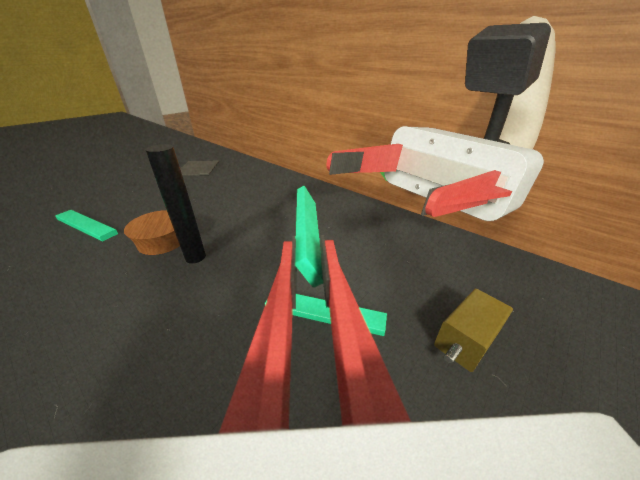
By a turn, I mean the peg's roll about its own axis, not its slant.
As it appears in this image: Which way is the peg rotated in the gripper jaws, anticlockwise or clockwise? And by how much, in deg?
anticlockwise, 30°
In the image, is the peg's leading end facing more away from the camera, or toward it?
away
